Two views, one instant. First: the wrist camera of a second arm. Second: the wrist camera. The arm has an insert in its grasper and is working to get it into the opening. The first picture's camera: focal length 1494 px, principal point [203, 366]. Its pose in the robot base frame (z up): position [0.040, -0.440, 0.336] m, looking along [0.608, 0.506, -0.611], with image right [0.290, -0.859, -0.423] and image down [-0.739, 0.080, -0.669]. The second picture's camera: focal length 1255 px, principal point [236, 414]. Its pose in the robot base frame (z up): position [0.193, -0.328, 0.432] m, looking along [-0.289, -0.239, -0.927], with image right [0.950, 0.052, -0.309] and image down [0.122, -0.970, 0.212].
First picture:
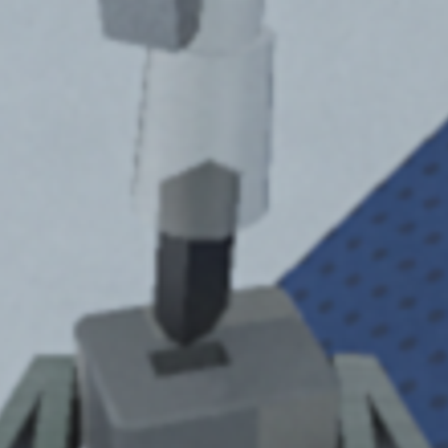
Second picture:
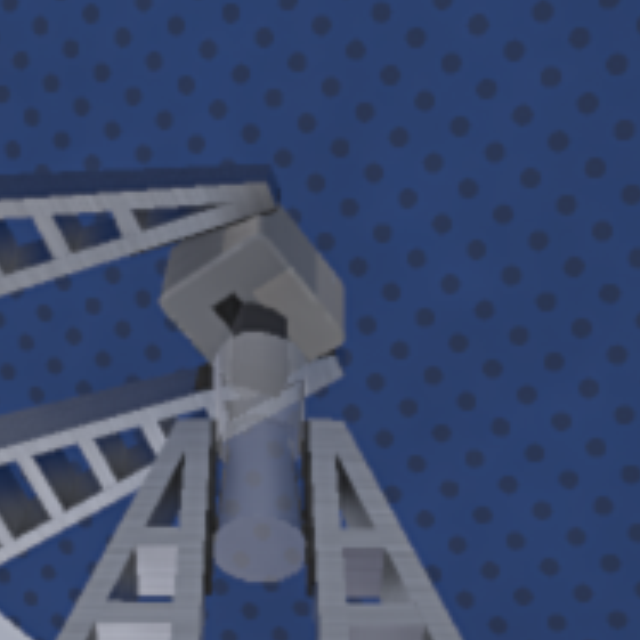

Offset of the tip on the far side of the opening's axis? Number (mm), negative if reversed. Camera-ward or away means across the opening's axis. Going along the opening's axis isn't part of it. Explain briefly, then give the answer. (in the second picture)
The second picture: tip at [260, 311], opening at [237, 317]
The first picture: tip at [189, 335], opening at [189, 358]
Let g be the gap along the axis, d the offset away from the second picture's camera, and s the offset to the right in the second picture
s ≈ 3.4 mm
In the second picture it looks -1.3 mm out along the axis: 0.5 g + 0.87 d - 0.01 s = -1.3
In the first picture it looks 2.5 mm out along the axis: 0.82 g - 0.26 d + 0.51 s = 2.5
Solving: g = 0.4 mm, d = -1.7 mm
Final answer: -1.7

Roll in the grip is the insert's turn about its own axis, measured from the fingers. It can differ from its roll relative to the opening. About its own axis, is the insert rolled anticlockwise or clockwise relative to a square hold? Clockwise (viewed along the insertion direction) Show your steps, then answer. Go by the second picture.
Across its tip, its midline runs from [246, 307] to [273, 315]
Square in the fingers, that would run from [245, 311] to [274, 311]
So it's rolled about 21° clockwise
Final answer: clockwise

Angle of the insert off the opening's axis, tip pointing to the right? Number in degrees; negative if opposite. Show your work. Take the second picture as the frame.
Tip at [260, 311]
50 mm back along its center line: [259, 528]
If it were straight, that would be at [243, 507]
The difference has a component of 18.4 px to the right
At about 7.94 px/mm, that's 18.4 / 7.94 = 2.3 mm
Its tail end leans asin(2.3 / 50) = 3° that way, so its tip points to the left
Final answer: -3

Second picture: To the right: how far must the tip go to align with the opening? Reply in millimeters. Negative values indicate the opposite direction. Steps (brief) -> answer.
Tip at [260, 311], opening at [237, 317]
Gap along the axis ≈ 0.4 mm
Pushed straight in, it lands at [260, 310]
Its miss has a component of 21.6 px to the right
Scale that way ≈ 6.3 px/mm
Offset = 21.6 / 6.3 = 3.4 mm
Final answer: -3.4

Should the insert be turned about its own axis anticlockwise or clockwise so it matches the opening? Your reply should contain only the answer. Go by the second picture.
clockwise

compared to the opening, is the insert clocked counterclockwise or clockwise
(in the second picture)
counterclockwise

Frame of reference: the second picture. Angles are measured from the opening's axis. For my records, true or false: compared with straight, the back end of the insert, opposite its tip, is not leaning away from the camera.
False

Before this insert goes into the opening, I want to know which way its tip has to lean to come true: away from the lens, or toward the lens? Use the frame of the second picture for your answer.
Away from the lens
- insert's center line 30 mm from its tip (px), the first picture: [208, 66]
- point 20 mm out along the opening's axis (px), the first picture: [185, 185]
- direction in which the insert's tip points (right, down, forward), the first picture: [-0.07, 0.82, 0.56]
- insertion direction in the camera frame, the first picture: [0.01, 0.82, 0.57]
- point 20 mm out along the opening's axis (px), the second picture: [230, 385]
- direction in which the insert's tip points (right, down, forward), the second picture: [0.02, -0.61, 0.79]
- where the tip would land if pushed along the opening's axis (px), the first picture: [189, 337]
